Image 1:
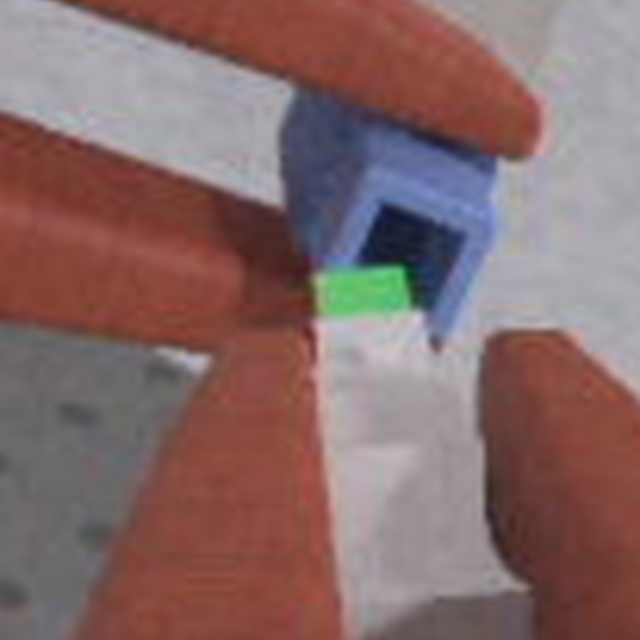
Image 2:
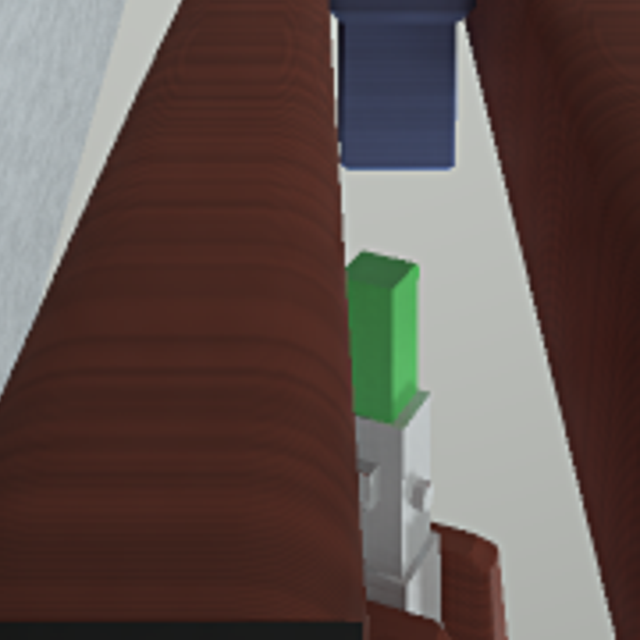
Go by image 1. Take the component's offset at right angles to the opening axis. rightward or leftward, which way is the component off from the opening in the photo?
leftward
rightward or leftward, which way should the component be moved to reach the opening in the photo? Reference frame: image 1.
rightward
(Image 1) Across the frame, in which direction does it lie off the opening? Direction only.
left
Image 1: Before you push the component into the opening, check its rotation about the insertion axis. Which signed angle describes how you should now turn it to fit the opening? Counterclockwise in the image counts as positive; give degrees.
-28°
